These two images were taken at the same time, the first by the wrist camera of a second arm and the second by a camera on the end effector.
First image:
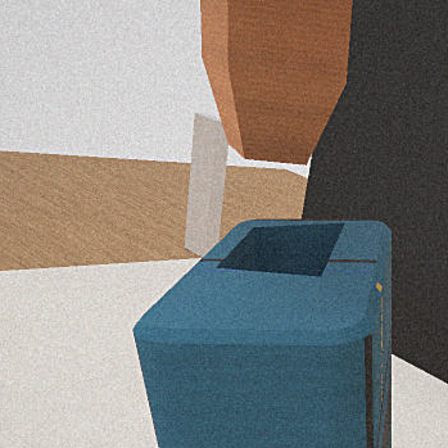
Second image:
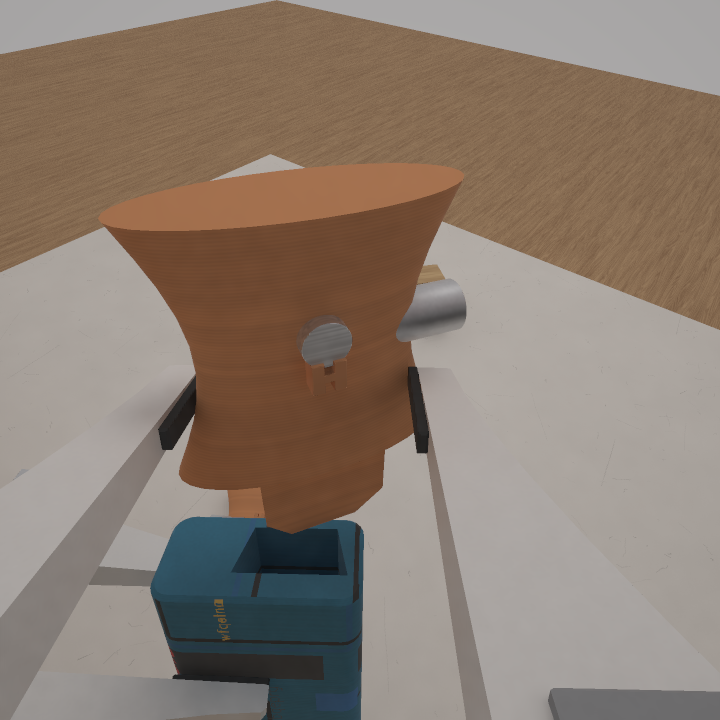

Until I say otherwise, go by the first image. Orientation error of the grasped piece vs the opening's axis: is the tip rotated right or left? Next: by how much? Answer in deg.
Left, 7 deg
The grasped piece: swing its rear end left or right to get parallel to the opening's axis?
Left
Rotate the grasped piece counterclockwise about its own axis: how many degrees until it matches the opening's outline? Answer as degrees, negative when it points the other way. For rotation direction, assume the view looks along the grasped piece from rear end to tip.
-24
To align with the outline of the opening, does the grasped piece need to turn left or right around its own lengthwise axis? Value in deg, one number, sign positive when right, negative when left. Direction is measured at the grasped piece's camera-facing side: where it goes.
-24
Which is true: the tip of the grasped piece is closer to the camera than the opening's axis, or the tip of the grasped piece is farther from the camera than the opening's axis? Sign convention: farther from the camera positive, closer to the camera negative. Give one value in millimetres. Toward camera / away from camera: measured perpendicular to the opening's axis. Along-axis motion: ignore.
7.4
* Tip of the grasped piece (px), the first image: (264, 152)
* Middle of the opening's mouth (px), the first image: (285, 245)
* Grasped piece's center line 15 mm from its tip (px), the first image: (266, 27)
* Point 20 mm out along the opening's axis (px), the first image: (272, 84)
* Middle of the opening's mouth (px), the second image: (292, 550)
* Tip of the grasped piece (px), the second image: (318, 510)
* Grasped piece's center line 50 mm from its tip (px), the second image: (309, 353)
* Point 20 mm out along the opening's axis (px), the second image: (287, 494)
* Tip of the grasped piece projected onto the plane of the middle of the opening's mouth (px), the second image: (320, 540)
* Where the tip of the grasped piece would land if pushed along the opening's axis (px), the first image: (271, 234)
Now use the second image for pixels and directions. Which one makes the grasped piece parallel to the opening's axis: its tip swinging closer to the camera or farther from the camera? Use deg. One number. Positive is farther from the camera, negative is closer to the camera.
-7
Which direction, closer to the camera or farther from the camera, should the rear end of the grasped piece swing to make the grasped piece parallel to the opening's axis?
Farther
